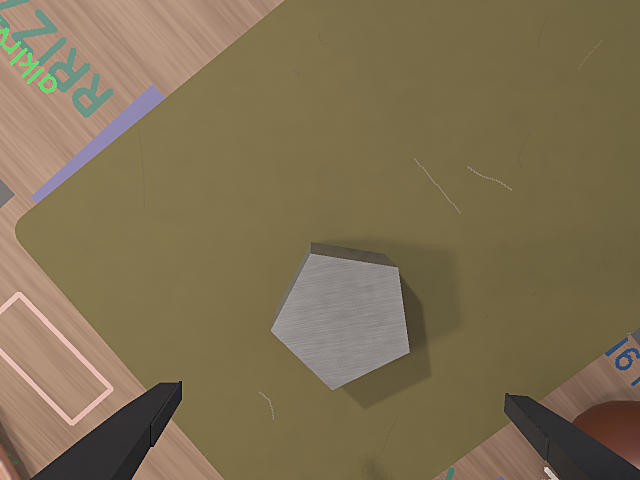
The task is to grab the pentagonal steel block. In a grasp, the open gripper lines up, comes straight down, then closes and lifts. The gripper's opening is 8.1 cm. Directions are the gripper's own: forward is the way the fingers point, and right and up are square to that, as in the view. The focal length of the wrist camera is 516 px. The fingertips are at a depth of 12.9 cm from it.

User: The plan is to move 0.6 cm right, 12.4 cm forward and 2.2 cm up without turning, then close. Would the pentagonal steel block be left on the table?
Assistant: Yes

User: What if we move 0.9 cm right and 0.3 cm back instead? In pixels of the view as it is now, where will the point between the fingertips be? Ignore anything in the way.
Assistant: (382, 403)

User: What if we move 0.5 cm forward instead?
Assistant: (342, 387)

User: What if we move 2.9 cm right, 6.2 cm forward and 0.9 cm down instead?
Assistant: (411, 354)

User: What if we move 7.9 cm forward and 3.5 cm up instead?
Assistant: (336, 228)
